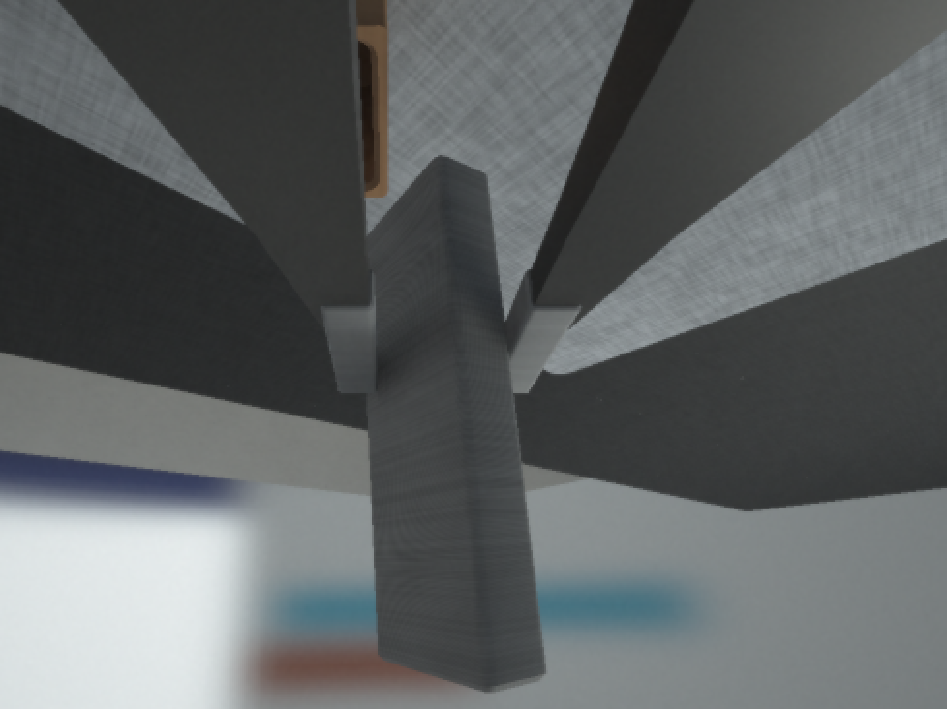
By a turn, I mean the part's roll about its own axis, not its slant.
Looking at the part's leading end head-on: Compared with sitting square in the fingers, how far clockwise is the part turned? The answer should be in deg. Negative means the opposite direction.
-30
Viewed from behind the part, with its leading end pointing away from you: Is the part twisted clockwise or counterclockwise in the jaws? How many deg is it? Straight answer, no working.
30 degrees clockwise
